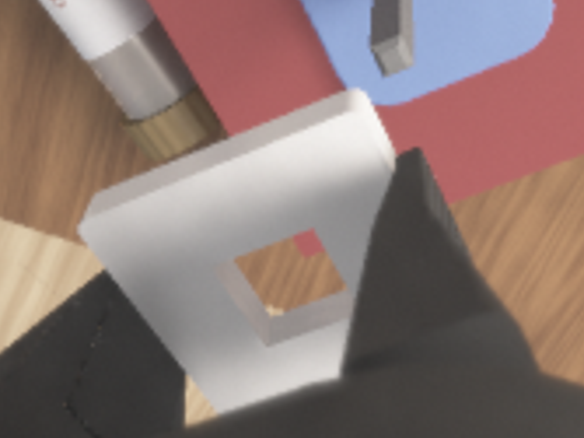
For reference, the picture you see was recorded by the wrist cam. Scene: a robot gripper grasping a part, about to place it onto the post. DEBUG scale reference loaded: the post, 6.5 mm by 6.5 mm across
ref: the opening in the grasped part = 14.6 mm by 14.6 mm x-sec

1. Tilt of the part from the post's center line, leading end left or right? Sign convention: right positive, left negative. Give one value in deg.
-0.3
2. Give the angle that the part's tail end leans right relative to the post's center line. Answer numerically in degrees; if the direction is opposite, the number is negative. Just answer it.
0.3
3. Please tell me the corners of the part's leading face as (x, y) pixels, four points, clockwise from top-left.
(86, 196), (361, 82), (476, 318), (238, 401)
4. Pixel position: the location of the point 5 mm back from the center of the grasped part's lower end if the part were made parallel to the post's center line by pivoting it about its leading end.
(289, 282)
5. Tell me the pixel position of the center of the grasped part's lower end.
(292, 261)
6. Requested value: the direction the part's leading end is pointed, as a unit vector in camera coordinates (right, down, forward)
[-0.04, -0.62, 0.78]
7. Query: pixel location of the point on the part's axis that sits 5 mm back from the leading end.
(289, 282)
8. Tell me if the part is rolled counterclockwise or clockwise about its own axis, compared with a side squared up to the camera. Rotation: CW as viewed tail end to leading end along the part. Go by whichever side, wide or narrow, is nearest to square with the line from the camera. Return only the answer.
Counterclockwise
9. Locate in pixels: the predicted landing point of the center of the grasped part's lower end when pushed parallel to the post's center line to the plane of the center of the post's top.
(320, 82)
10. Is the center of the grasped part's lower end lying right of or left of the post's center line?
Left
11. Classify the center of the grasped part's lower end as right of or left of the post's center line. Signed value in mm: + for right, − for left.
-12.8
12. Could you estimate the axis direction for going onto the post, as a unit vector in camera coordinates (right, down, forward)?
[-0.04, -0.62, 0.78]
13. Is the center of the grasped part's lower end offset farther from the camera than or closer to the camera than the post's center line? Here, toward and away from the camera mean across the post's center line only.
Farther
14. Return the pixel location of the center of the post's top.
(392, 59)
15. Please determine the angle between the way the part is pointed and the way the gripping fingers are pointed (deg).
0.3°
